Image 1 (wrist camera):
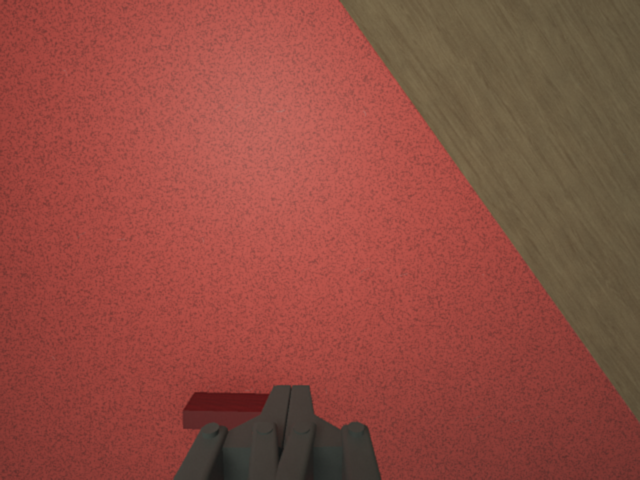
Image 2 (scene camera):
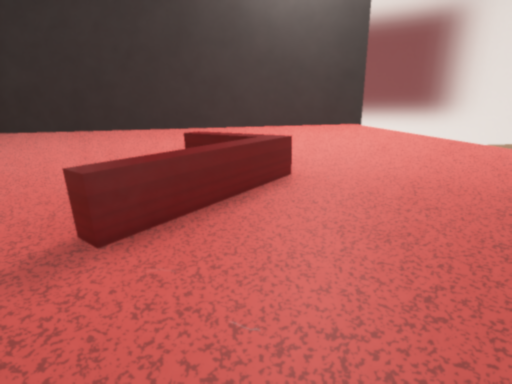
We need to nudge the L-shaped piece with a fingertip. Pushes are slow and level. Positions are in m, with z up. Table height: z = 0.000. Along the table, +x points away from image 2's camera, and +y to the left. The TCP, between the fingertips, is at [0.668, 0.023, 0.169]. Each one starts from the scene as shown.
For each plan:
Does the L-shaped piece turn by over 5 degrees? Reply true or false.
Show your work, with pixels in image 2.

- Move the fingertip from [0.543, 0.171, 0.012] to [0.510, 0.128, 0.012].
Center of mass: [219, 162]
Path: [150, 176] to [224, 192]
Looking along the push, its line passes 0.042 m right of the center of mass.
Pushing on the right turns it counterclockwise.
Answer: true

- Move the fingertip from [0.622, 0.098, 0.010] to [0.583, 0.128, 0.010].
Center of mass: [219, 162]
Path: [276, 153] to [235, 164]
The line of the push goes through the center of mass.
That leaves almost no lever to turn it.
Answer: false

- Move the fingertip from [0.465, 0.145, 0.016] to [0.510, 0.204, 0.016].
Center of mass: [219, 162]
Path: [142, 228] to [43, 187]
Looking along the push, its line passes 0.088 m left of the center of mass.
Pushing on the left turns it clockwise.
Answer: true

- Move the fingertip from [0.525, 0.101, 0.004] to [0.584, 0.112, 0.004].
Center of mass: [219, 162]
Path: [284, 197] to [260, 170]
Looking along the push, its line passes 0.028 m right of the center of mass.
Pushing on the right turns it counterclockwise.
Answer: true

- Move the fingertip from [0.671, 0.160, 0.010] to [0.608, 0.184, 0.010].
Center of mass: [219, 162]
Path: [208, 147] to [165, 159]
Looking along the push, its line passes 0.057 m right of the center of mass.
Pushing on the right turns it counterclockwise.
Answer: true
